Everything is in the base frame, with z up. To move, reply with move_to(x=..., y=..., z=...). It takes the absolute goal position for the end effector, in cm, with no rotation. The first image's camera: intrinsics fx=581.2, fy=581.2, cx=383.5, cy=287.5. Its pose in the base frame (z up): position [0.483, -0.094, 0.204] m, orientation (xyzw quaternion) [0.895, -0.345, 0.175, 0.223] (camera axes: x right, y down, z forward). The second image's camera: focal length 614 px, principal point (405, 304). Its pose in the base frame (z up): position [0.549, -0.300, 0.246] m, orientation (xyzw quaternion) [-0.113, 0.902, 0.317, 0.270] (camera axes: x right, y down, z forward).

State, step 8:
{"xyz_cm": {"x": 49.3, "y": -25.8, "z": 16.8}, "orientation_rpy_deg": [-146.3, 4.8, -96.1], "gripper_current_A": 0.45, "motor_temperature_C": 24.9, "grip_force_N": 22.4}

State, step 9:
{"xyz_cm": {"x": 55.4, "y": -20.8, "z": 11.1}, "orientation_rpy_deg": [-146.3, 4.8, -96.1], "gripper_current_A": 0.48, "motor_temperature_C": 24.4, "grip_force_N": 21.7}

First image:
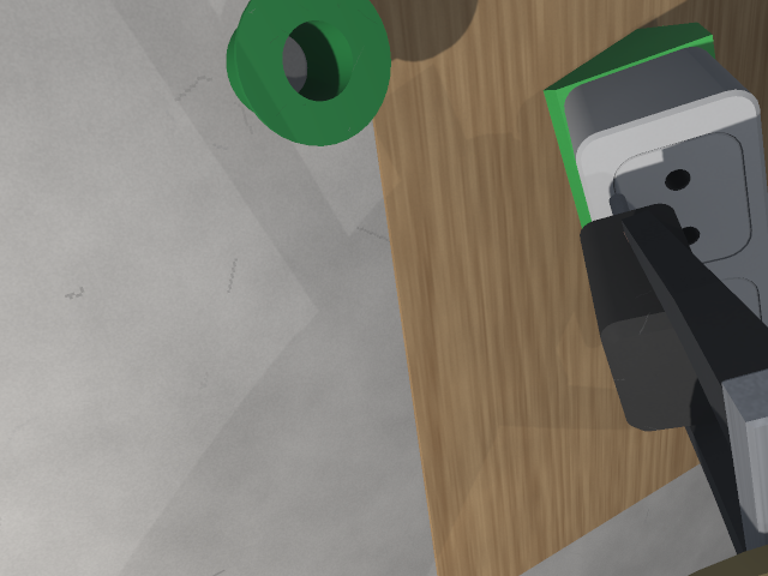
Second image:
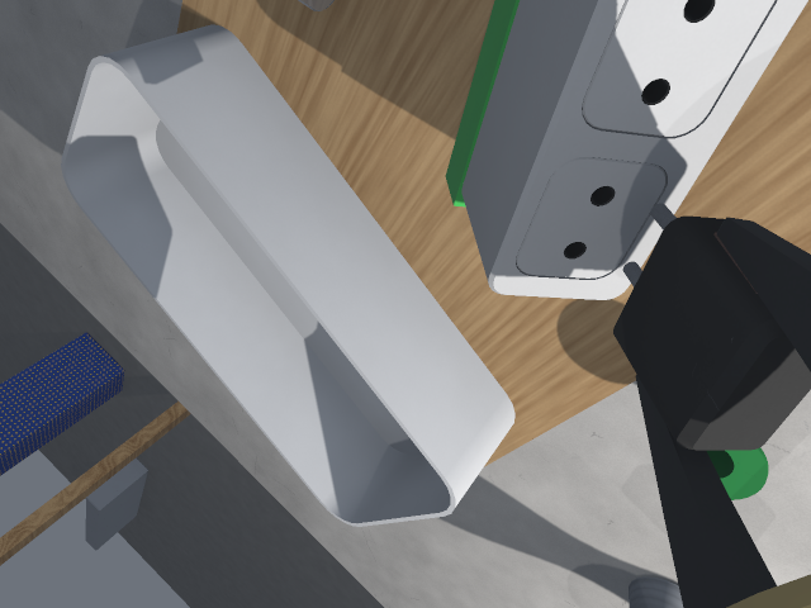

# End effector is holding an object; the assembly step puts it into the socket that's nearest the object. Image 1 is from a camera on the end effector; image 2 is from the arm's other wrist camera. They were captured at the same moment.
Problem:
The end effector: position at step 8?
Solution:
{"x": 49.3, "y": -25.8, "z": 16.8}
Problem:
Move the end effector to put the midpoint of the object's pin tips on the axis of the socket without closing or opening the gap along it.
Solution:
move_to(x=56.6, y=-21.2, z=12.2)
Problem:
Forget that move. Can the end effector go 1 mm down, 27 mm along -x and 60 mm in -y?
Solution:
move_to(x=52.7, y=-26.8, z=11.0)
